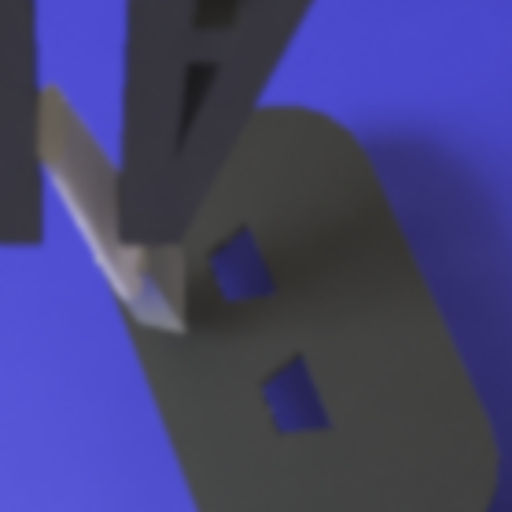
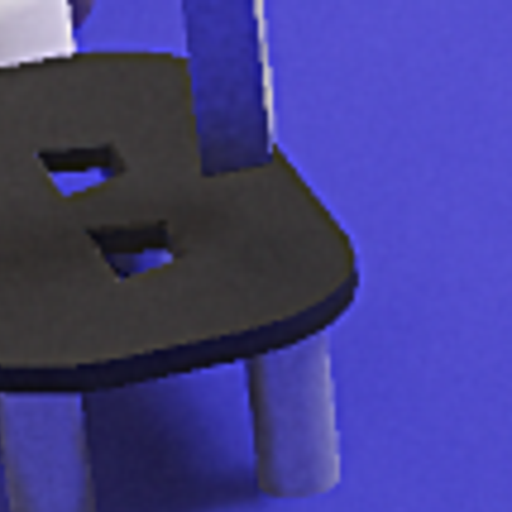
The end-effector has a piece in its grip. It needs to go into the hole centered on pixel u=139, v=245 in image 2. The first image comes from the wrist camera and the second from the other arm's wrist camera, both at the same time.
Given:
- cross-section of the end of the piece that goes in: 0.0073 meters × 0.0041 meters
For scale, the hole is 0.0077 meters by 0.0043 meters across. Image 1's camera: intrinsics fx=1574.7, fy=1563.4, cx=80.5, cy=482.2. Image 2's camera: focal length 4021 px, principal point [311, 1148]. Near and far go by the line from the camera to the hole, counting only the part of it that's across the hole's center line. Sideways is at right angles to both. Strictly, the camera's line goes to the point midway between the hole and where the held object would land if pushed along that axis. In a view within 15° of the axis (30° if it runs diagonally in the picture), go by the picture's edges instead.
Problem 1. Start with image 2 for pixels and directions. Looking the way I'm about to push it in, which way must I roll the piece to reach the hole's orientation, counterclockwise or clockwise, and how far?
Counterclockwise, 19°.
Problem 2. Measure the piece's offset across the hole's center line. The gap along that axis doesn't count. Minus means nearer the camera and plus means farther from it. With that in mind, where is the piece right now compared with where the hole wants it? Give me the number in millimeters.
+2.8 mm
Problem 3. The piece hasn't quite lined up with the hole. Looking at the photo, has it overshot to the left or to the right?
It has overshot to the right.
